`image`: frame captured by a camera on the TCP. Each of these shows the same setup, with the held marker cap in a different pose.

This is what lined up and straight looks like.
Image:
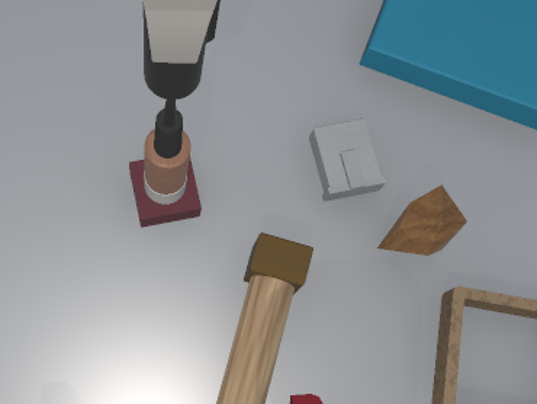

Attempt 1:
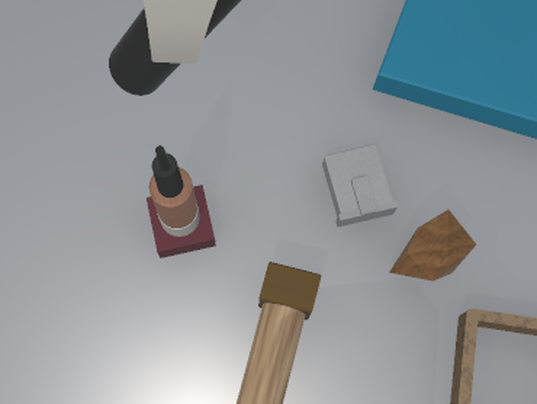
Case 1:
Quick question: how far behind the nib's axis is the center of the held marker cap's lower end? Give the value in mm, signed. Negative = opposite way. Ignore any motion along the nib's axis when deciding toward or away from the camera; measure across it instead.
6
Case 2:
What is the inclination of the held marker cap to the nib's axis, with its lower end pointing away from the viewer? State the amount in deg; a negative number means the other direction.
10.0
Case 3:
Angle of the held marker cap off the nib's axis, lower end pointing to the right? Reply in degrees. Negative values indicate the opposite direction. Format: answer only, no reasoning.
-28.7
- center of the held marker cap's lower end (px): (135, 69)
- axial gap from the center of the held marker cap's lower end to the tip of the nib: 27 mm

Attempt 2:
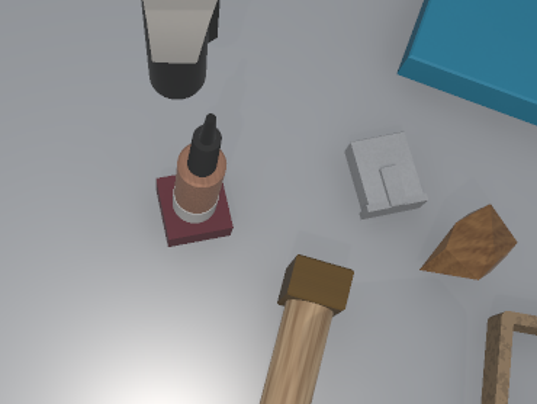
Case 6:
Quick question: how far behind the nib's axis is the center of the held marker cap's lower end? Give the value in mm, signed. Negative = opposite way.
8
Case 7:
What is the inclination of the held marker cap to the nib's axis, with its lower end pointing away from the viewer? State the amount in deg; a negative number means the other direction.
0.4
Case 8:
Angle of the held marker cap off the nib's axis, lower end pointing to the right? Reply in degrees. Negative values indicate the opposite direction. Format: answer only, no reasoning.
3.0
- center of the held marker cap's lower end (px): (177, 74)
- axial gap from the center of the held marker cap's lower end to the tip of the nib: 2 mm

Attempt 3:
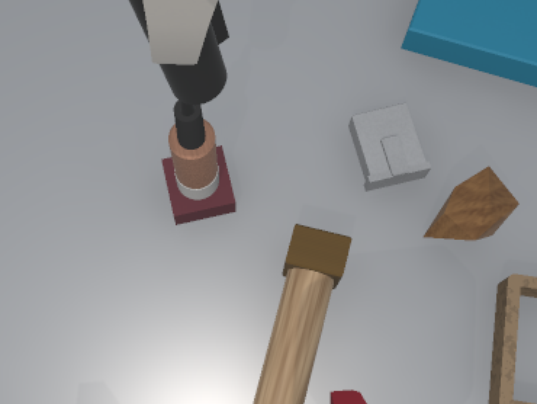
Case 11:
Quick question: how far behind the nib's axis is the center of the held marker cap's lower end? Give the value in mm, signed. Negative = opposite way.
-4
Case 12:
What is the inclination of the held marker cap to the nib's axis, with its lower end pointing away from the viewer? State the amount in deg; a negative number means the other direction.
-2.9
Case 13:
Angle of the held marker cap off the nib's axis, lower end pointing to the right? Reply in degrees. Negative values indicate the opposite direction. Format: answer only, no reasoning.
8.5
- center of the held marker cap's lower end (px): (198, 79)
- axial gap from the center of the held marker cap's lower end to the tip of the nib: 9 mm
